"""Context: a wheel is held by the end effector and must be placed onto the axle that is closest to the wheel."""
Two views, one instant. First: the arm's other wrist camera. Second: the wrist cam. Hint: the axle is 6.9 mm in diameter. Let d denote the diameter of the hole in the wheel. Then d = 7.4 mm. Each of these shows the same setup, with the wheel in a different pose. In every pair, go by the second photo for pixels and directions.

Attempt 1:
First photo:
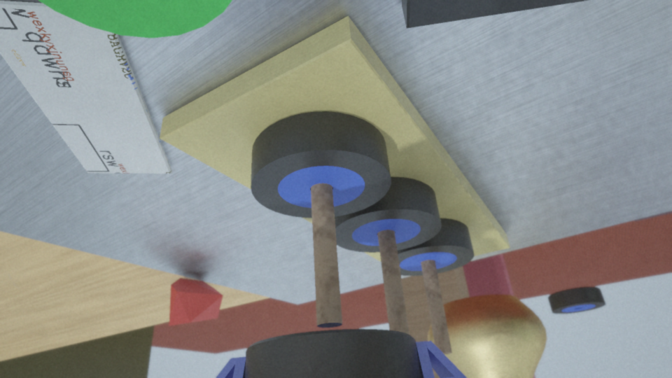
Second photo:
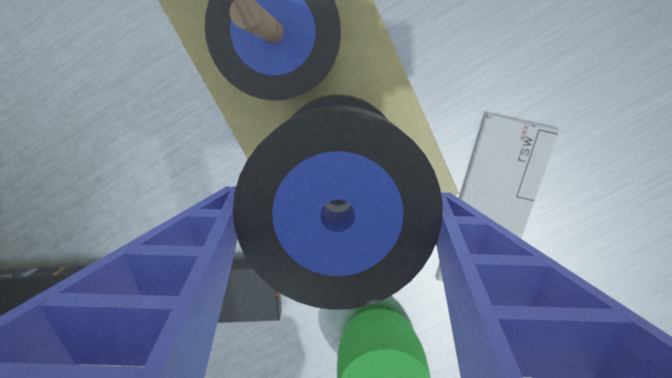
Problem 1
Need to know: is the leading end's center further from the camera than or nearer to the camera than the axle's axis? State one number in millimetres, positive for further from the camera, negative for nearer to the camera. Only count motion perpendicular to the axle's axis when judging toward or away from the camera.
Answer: 0
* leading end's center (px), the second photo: (337, 197)
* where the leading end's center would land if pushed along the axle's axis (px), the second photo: (337, 192)
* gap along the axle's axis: 5 mm

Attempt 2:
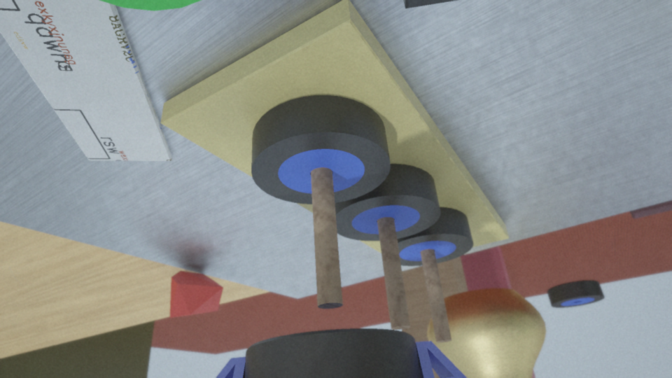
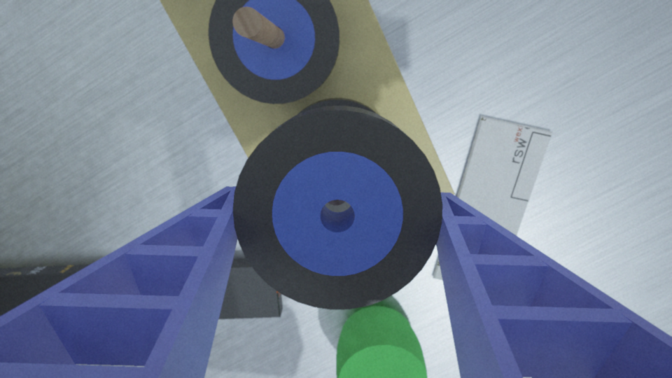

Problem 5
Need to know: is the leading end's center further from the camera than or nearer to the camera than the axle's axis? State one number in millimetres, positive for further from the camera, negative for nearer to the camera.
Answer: -2
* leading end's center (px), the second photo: (337, 197)
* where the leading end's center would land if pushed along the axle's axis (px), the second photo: (338, 187)
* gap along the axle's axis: 10 mm

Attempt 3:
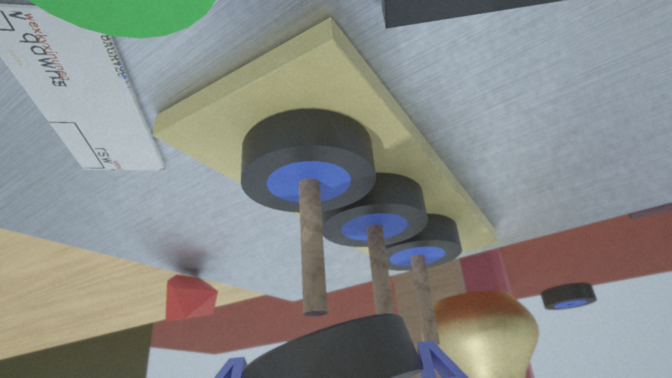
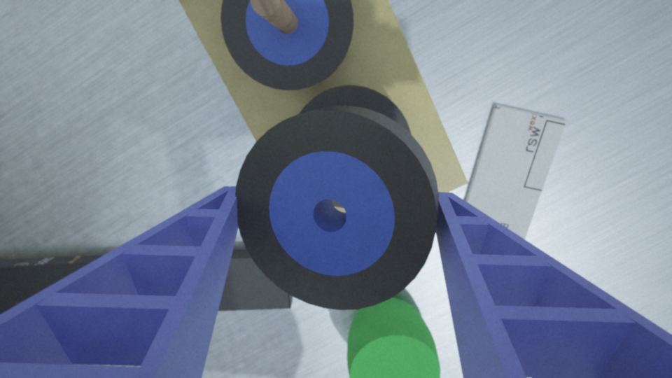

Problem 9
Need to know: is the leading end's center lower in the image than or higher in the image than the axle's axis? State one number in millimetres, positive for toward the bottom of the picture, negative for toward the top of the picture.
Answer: 3
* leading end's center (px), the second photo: (345, 198)
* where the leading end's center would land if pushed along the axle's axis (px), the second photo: (344, 188)
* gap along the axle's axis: 9 mm

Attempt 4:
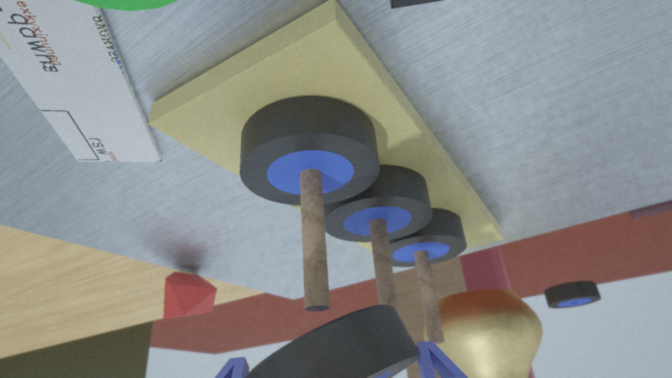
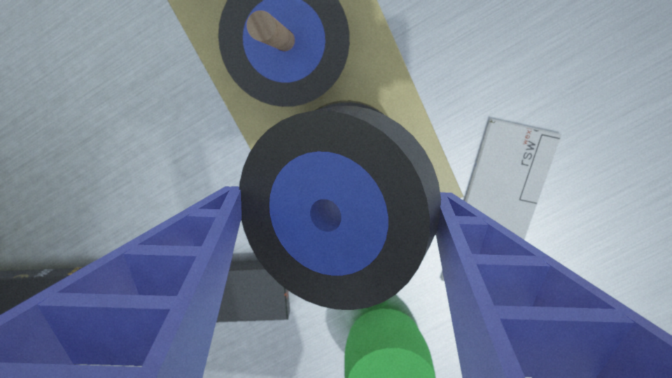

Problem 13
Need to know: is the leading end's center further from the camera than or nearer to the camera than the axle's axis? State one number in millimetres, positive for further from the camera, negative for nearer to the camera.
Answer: -2
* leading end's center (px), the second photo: (348, 198)
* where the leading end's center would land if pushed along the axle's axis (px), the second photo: (348, 188)
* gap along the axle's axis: 9 mm
